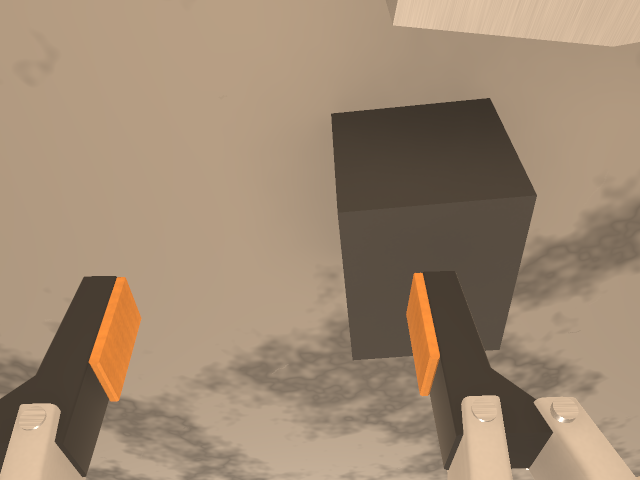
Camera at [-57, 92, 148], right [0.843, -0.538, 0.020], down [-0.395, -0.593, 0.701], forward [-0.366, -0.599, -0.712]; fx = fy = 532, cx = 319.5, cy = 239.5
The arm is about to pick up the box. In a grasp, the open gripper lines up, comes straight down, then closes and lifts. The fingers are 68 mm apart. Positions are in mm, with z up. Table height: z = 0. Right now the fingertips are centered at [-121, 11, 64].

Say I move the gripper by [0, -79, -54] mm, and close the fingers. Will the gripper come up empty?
Yes.

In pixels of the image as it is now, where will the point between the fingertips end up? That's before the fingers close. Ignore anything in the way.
[392, 295]

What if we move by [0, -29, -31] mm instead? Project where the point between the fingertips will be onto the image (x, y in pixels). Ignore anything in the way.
[329, 268]

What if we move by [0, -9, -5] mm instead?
[294, 300]

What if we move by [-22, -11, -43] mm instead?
[242, 235]

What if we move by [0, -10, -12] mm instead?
[296, 281]

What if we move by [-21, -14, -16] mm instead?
[245, 303]

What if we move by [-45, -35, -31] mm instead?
[231, 324]

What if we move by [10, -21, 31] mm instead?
[358, 435]
